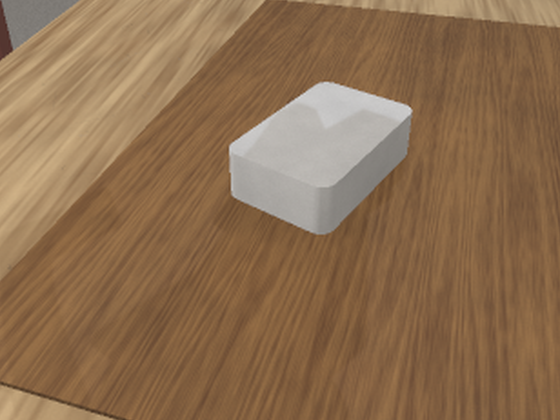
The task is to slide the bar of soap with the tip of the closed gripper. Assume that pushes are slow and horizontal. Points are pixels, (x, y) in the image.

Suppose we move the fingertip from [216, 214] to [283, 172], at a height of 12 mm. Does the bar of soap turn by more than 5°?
No

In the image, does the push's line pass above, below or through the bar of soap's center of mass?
Through it

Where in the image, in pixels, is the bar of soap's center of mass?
[323, 149]

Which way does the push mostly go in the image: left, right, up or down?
right
